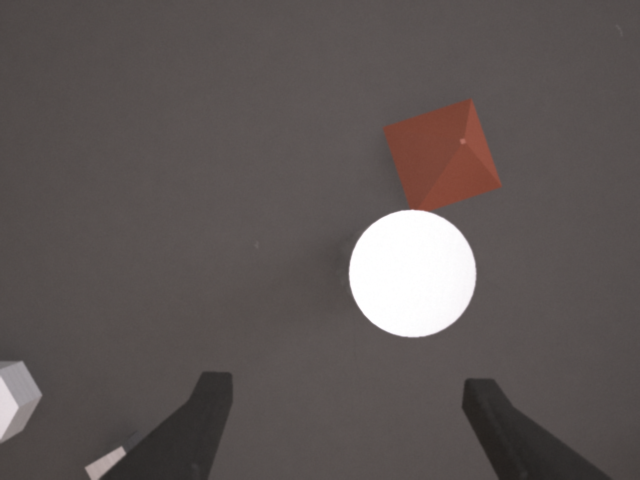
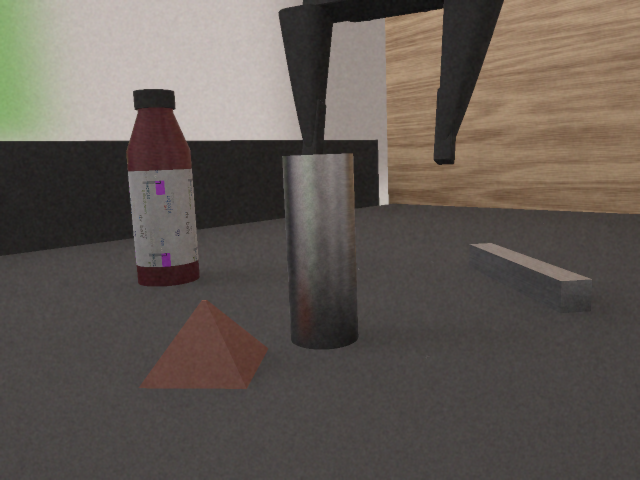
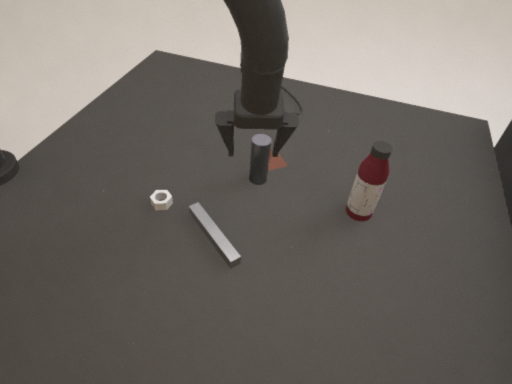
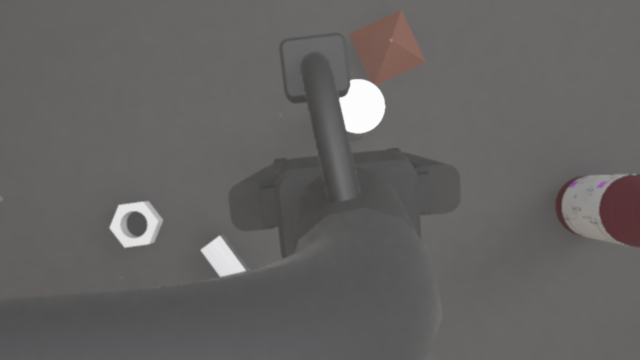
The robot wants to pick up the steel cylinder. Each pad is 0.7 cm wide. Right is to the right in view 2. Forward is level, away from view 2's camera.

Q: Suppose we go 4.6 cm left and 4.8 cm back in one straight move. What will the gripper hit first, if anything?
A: Nothing
